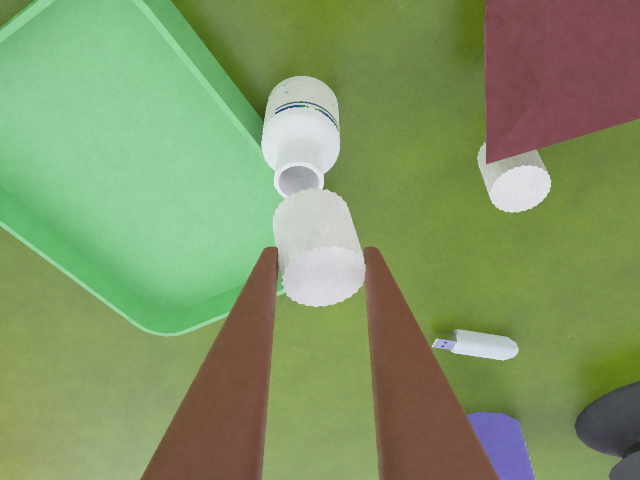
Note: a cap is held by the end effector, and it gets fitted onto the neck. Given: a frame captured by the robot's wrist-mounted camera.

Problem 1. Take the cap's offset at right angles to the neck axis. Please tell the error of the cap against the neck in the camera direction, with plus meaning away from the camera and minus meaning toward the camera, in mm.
-3 mm
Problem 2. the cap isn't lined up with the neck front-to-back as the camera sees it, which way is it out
forward, toward the camera
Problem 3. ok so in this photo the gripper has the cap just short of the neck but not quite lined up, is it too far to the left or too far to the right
too far to the right
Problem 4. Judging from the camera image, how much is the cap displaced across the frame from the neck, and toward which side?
4 mm toward the right
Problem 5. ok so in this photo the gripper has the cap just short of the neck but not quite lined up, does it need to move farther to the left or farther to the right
farther to the left
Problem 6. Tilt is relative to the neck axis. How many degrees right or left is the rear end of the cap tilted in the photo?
9.4° right.
